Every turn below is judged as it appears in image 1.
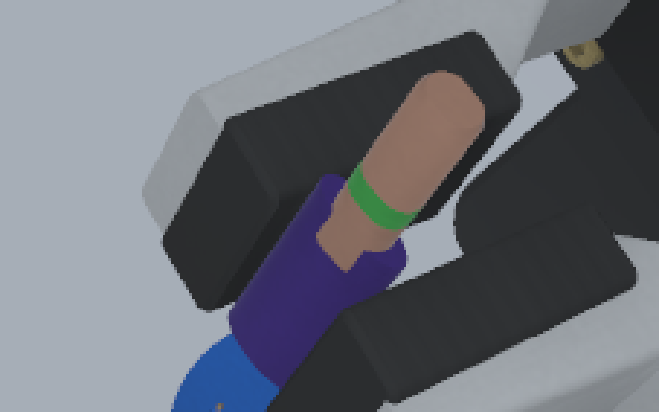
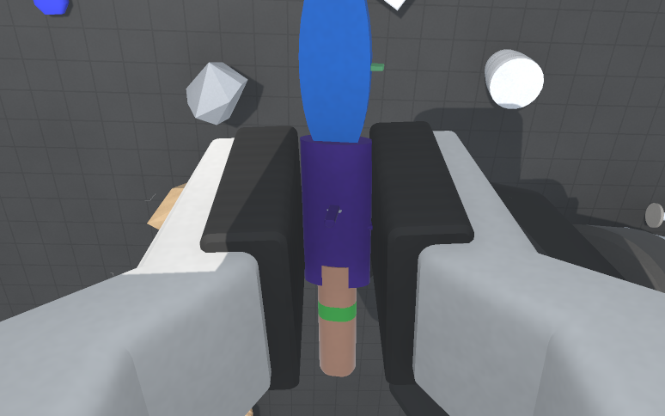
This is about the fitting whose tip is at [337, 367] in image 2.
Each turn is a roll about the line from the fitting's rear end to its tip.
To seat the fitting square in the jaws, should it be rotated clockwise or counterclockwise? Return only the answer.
clockwise

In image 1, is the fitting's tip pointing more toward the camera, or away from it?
toward

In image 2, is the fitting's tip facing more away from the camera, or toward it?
away
